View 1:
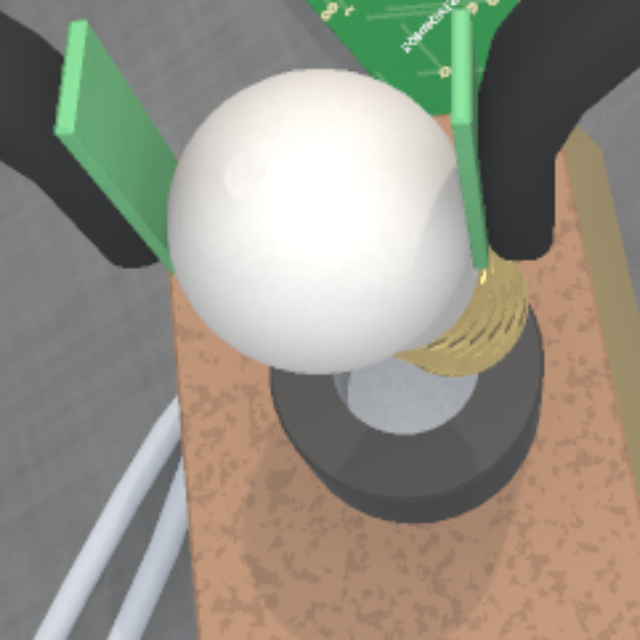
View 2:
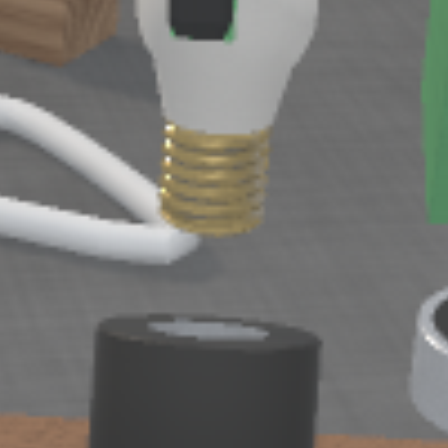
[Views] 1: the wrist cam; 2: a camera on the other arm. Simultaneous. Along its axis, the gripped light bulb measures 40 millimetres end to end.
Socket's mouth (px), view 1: (405, 360)
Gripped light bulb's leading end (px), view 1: (461, 305)
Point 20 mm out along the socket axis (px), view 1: (389, 303)
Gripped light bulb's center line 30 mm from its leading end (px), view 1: (312, 215)
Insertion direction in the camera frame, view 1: [0.05, 0.38, 0.92]
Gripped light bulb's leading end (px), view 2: (210, 215)
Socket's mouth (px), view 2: (208, 329)
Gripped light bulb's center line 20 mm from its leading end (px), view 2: (221, 69)
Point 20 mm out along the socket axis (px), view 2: (219, 171)
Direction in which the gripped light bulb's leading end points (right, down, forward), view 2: [-0.07, 0.94, 0.35]
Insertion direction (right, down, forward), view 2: [-0.07, 1.00, 0.01]
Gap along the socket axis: 13.9 mm
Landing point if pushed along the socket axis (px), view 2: (203, 323)
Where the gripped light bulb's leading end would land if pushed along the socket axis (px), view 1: (466, 345)
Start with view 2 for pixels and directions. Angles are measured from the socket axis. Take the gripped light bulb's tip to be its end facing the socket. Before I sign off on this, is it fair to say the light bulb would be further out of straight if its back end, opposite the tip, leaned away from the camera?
No
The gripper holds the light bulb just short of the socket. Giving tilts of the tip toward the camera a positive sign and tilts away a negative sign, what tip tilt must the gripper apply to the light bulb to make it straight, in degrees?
+20°
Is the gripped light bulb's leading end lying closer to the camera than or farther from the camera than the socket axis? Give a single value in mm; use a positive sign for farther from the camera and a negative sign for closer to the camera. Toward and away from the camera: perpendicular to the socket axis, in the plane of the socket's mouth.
6.4
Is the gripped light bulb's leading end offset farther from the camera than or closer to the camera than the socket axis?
Farther
